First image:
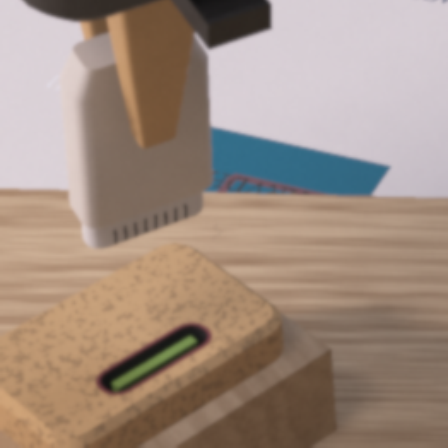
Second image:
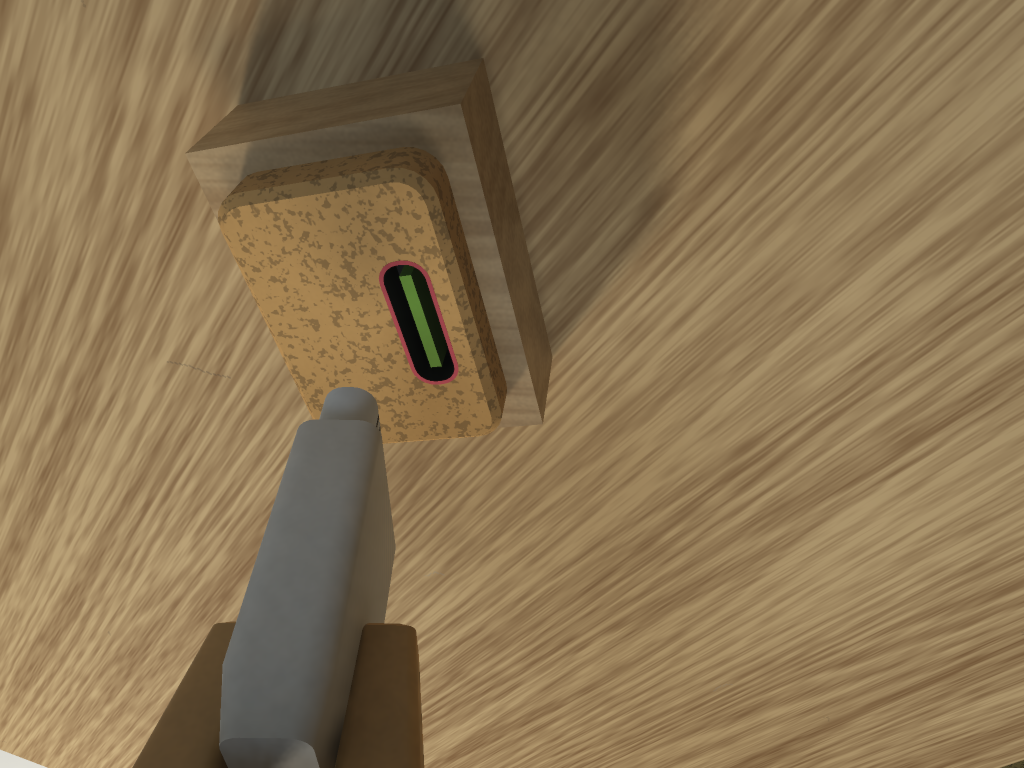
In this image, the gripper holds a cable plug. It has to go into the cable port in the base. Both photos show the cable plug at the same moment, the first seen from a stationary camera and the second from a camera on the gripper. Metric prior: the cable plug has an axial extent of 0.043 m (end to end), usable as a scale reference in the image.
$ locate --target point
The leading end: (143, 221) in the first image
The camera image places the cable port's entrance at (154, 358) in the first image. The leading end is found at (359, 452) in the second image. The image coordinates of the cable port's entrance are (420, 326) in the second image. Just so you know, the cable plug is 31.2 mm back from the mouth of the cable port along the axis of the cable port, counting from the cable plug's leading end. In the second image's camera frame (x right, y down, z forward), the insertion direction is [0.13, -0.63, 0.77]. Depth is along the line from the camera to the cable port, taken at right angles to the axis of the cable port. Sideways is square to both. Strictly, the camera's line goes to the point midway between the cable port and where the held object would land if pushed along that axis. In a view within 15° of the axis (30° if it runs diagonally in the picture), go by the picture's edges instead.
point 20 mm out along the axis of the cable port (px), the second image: (390, 405)

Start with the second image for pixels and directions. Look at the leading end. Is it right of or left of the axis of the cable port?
left

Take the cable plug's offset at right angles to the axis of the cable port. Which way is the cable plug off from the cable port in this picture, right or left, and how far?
Left, 1.7 mm

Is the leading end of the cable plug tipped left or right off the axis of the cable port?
left

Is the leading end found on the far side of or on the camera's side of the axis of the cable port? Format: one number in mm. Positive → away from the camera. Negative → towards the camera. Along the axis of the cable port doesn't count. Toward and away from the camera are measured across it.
-0.9
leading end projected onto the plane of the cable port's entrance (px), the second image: (412, 317)
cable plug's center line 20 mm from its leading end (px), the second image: (331, 577)
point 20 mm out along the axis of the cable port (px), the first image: (144, 275)

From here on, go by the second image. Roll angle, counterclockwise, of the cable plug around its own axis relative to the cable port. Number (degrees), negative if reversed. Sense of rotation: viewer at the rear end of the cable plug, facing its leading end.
-13.2
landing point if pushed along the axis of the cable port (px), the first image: (159, 351)

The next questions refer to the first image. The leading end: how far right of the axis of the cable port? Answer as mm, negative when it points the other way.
1.0
